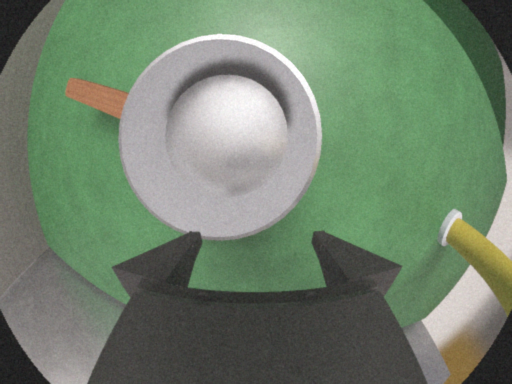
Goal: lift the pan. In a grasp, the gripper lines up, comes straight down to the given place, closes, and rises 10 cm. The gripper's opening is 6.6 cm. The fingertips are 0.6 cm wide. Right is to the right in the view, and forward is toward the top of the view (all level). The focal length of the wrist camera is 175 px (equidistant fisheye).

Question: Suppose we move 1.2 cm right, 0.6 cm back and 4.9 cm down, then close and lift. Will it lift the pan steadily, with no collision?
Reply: No

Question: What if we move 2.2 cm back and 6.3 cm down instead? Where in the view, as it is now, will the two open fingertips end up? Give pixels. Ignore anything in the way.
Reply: (222, 219) and (290, 218)

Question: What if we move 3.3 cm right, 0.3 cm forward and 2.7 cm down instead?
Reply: (256, 213) and (342, 211)

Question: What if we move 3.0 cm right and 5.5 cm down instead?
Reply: (253, 201) and (325, 200)

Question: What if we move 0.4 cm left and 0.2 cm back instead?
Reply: (195, 239) and (304, 239)
